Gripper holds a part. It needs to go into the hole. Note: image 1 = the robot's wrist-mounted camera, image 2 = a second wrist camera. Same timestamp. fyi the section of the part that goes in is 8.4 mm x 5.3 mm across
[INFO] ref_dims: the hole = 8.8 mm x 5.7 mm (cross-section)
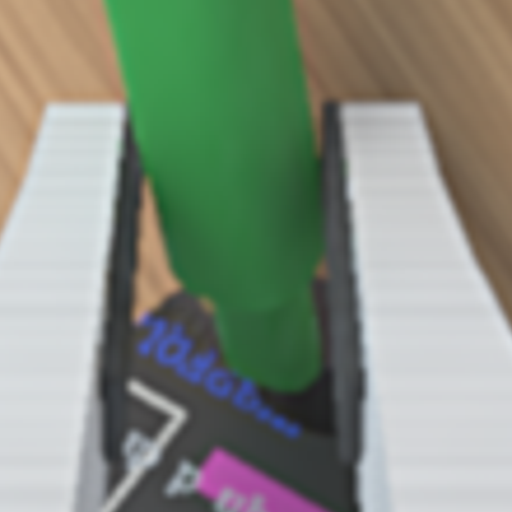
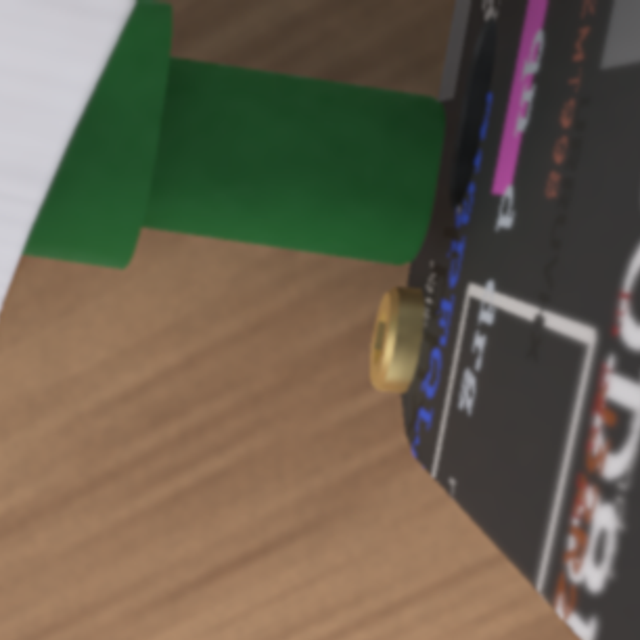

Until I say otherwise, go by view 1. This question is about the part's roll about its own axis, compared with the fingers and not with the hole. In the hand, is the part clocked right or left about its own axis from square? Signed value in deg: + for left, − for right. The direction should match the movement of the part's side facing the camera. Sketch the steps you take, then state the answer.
Across its tip, its midline runs from [230, 344] to [318, 370]
Square in the fingers, that would run from [226, 362] to [321, 352]
So it's rolled about 23° left
So: 23

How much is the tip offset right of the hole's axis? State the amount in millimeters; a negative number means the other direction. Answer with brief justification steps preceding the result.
Tip at [273, 357], hole at [310, 393]
Gap along the axis ≈ 1.8 mm
Pushed straight in, it lands at [276, 373]
Its miss has a component of 31.1 px left
Scale that way ≈ 12.25 px/mm
Offset = 31.1 / 12.25 = 2.5 mm
So: -2.5

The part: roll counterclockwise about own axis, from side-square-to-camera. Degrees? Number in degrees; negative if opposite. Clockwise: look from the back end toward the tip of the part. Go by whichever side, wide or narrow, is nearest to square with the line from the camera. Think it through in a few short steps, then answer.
Across its tip, its midline runs from [230, 344] to [318, 370]
Square to the camera, that would run from [226, 369] to [319, 345]
So it's rolled about 33° clockwise
So: -33

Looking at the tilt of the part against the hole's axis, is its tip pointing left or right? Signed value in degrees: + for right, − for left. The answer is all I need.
2

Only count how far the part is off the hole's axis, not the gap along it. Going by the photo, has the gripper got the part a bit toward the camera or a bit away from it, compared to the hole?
A bit away from the camera, 2.4 mm.

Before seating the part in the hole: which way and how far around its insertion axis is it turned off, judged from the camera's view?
counterclockwise 12°

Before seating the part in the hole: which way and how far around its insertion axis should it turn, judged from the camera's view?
clockwise 12°

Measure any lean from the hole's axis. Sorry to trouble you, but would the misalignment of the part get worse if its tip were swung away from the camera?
Yes
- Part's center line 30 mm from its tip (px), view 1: [217, 86]
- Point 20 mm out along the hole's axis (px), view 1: [282, 198]
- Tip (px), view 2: [422, 183]
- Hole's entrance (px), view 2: [472, 114]
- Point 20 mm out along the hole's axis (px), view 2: [69, 72]
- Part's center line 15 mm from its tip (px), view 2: [127, 138]
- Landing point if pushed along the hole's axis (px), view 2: [458, 187]

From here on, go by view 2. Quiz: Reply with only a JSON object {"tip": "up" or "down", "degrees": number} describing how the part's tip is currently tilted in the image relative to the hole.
{"tip": "down", "degrees": 2}

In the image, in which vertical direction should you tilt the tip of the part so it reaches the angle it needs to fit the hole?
Up
